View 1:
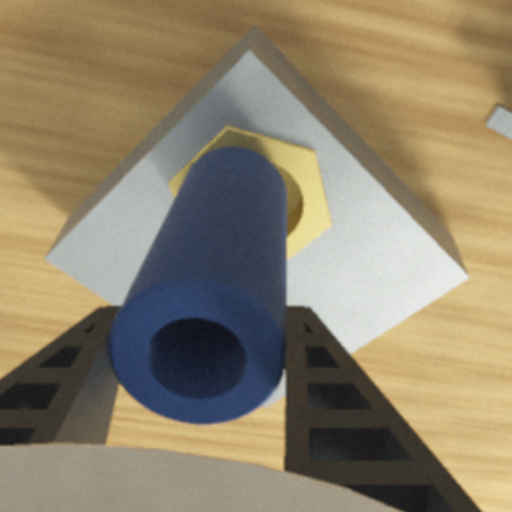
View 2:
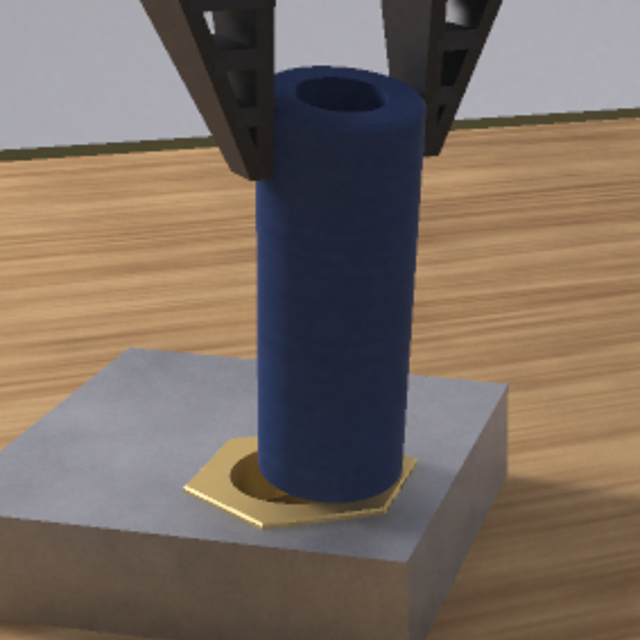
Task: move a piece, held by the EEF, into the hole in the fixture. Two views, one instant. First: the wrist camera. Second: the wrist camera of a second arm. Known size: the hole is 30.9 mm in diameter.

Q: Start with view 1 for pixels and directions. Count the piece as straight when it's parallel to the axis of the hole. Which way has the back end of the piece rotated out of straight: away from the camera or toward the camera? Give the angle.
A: Toward the camera, 10°
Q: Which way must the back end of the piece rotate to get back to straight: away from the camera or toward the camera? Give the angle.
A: Away from the camera, 10°
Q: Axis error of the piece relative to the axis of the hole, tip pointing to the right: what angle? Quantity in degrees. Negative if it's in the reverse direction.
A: 1
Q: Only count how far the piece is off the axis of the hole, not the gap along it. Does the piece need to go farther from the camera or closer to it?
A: Farther from the camera, by 3.1 mm.
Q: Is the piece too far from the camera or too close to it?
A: Too close to the camera, by 3.1 mm.
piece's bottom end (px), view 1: [234, 198]
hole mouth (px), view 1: [252, 205]
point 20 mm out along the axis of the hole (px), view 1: [248, 243]
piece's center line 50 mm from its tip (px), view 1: [215, 279]
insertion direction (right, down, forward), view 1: [0.00, -0.60, 0.80]
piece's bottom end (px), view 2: [330, 461]
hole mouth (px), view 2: [303, 471]
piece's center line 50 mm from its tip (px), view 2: [337, 244]
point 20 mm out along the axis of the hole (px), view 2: [297, 384]
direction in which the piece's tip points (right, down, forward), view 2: [-0.13, 0.77, 0.62]
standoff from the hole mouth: 2.7 mm
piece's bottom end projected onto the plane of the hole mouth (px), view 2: [331, 473]
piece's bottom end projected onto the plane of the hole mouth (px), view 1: [235, 193]
